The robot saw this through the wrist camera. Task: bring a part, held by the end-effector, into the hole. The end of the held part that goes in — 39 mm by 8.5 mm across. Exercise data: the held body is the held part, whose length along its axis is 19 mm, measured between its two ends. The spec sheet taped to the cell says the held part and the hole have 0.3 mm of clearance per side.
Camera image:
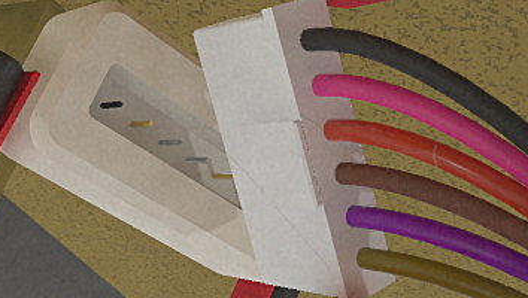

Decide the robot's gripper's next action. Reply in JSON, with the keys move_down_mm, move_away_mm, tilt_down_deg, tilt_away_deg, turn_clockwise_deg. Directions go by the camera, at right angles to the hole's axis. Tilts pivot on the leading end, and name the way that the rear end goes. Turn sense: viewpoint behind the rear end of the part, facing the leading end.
{"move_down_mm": -0.2, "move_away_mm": -0.2, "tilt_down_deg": 0, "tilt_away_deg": 0, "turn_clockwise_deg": -43}
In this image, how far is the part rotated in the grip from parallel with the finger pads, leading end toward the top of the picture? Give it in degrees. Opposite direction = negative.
0
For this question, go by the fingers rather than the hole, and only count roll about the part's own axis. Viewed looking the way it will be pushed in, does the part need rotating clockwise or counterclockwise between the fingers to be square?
clockwise
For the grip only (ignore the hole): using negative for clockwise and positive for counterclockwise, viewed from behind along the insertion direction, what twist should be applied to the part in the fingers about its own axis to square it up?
-18°
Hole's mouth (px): (199, 151)
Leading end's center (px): (250, 152)
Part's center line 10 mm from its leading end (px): (292, 152)
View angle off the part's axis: 36°
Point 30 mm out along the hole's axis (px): (322, 150)
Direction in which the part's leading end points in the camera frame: [-0.62, 0.01, 0.79]
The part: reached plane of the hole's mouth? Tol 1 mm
No
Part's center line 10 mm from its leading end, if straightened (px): (292, 152)
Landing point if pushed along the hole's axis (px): (200, 152)
